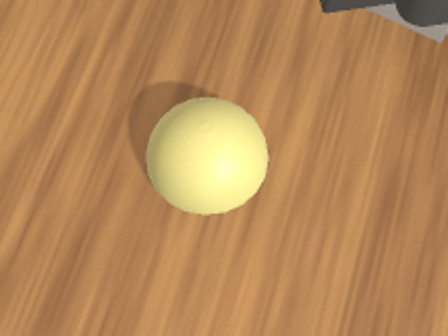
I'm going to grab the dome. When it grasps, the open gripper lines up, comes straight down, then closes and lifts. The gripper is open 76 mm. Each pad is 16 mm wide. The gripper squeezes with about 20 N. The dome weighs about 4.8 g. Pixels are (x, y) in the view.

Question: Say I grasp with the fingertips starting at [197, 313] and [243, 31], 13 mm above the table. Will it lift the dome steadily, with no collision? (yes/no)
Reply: no
